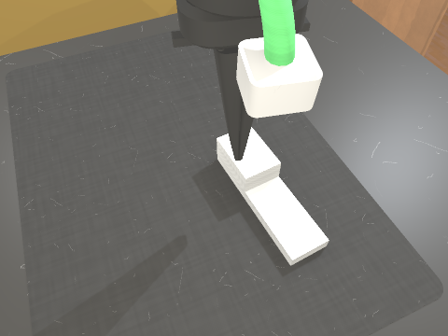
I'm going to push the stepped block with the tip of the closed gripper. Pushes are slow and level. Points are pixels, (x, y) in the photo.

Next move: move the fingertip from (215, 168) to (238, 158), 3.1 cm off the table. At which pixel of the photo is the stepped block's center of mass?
(258, 178)

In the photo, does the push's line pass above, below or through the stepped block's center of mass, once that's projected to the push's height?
Above it

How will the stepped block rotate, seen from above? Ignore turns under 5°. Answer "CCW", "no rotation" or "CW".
CW
